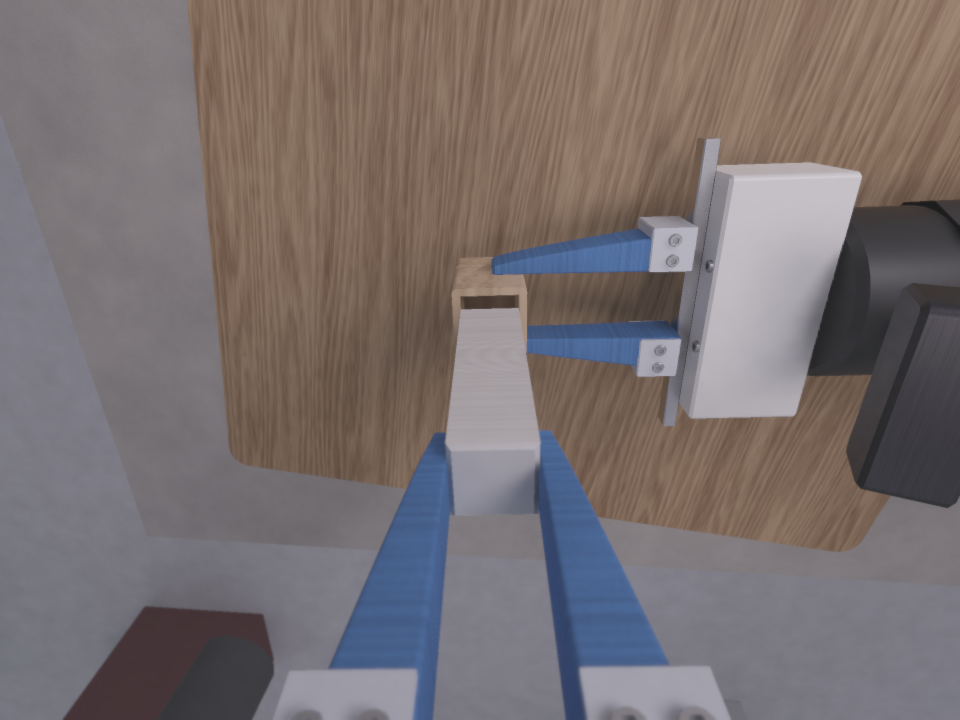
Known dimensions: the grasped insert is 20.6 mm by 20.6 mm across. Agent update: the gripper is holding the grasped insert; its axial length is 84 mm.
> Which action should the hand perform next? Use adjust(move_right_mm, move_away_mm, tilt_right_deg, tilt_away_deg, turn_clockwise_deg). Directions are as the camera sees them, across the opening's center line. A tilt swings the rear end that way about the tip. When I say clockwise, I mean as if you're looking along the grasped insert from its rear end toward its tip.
adjust(0.0, 0.0, 0, 0, 0)
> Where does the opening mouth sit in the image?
[490, 323]
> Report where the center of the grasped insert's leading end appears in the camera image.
[490, 333]
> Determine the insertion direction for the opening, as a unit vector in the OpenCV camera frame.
[0.01, -0.44, 0.90]
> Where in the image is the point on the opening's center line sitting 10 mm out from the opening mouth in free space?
[490, 333]
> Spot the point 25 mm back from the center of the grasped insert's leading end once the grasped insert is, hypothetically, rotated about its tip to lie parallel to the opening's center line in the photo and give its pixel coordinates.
[491, 364]
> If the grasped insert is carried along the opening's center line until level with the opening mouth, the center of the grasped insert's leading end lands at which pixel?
[490, 323]
